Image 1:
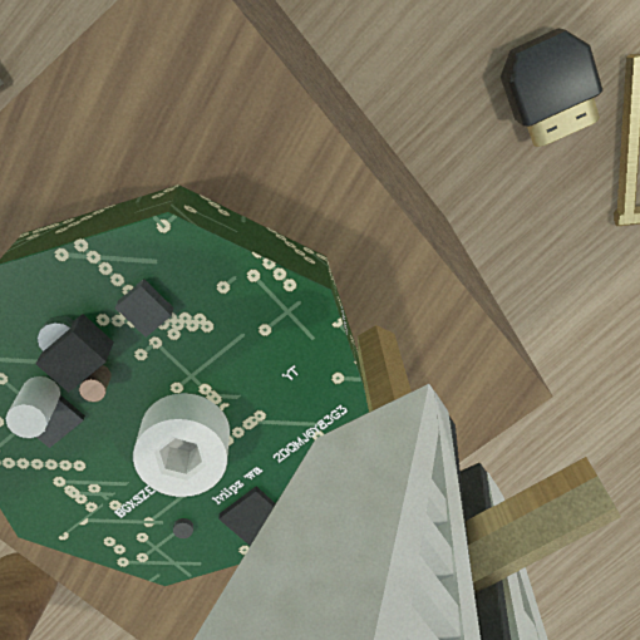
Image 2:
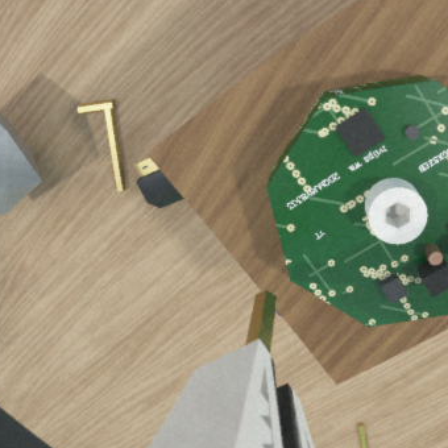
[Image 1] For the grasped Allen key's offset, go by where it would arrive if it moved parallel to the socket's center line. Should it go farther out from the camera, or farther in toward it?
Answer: Farther out from the camera, 23.4 mm.
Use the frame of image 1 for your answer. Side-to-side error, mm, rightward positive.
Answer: 28.3 mm
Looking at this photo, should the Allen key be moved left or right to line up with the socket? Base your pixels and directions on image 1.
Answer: It should be moved left.
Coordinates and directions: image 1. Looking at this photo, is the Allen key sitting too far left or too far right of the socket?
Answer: It's sitting too far right.
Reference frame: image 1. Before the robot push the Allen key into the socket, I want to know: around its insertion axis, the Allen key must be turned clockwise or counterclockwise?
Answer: Counterclockwise
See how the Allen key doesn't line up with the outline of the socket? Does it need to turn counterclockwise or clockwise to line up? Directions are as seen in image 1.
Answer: counterclockwise
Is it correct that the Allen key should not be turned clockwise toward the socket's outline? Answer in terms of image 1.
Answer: Yes
